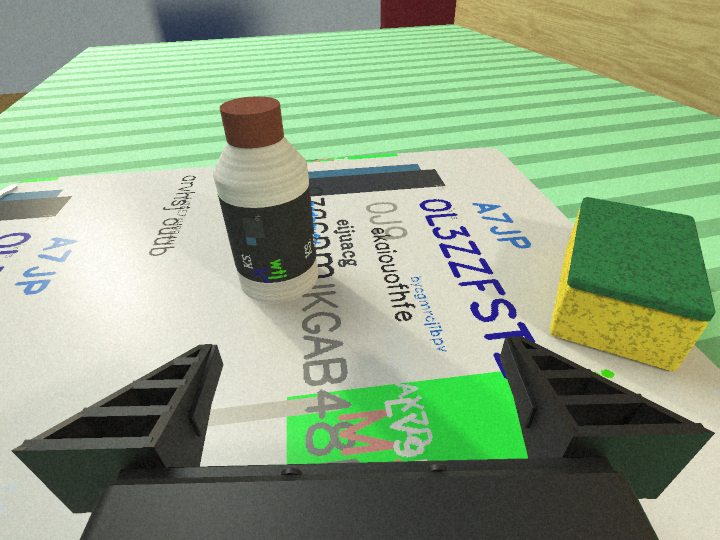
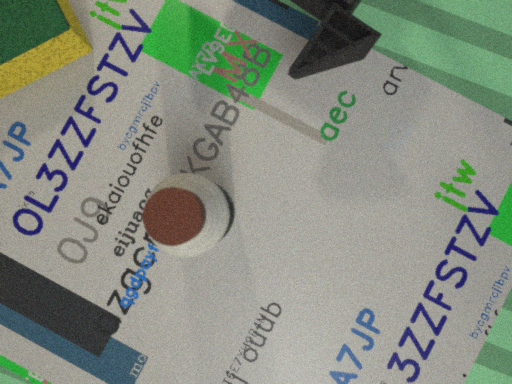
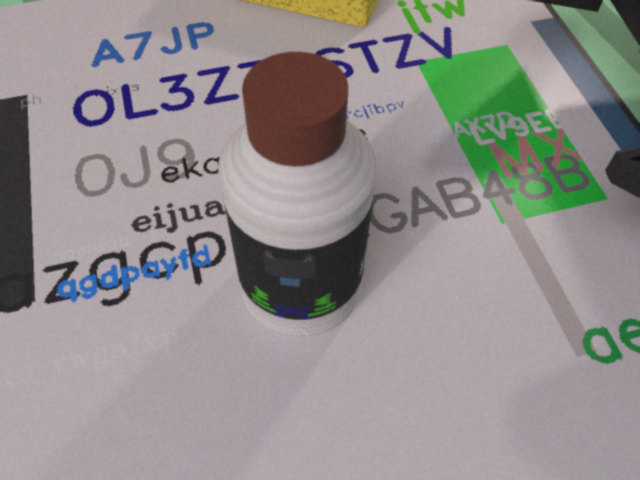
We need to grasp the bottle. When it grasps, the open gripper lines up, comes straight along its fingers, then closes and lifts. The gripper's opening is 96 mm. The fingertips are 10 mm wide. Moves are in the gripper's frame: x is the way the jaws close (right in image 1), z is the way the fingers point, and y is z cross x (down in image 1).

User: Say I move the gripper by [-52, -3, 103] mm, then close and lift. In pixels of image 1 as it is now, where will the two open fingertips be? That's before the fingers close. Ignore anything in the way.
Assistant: [168, 203] and [350, 198]

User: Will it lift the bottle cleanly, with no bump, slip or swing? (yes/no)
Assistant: yes

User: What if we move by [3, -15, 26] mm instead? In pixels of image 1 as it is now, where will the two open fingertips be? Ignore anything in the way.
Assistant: [235, 273] and [496, 266]

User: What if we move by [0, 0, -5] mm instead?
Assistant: [217, 365] and [505, 357]

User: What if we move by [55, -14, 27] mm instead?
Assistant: [376, 269] and [634, 263]

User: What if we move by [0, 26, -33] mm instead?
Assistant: [214, 488] and [515, 481]
